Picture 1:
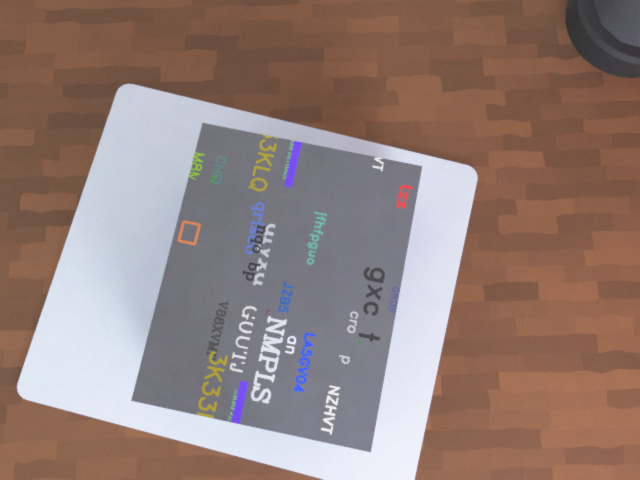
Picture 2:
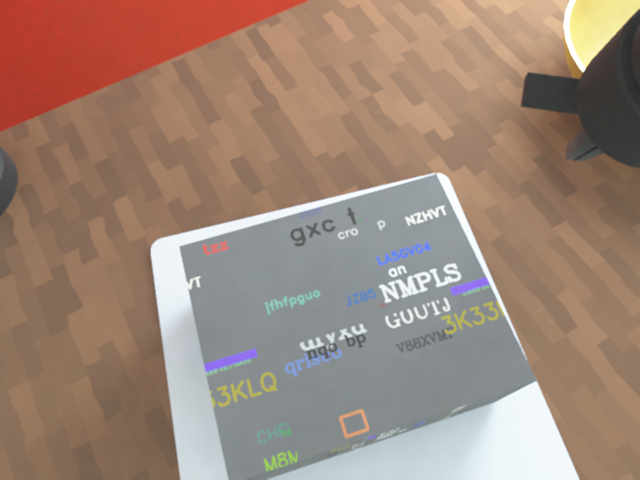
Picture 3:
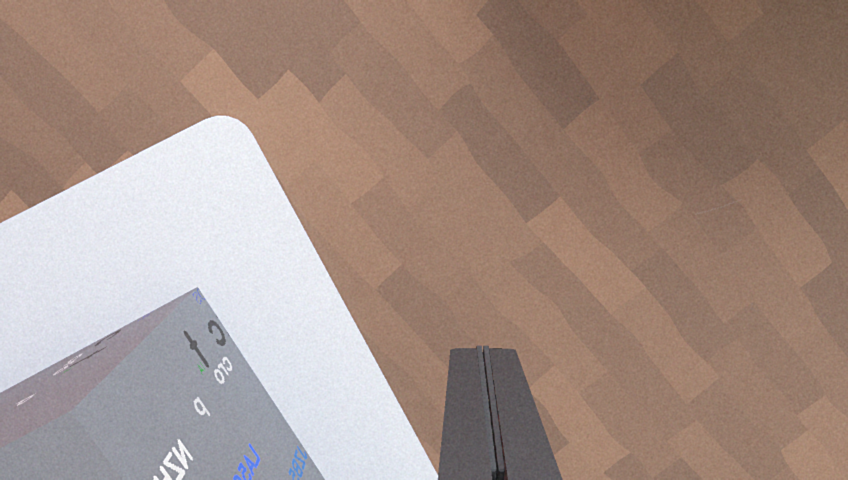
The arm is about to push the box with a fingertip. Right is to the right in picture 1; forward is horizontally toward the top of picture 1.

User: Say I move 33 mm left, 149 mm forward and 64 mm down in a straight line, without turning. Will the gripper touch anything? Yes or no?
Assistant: Yes
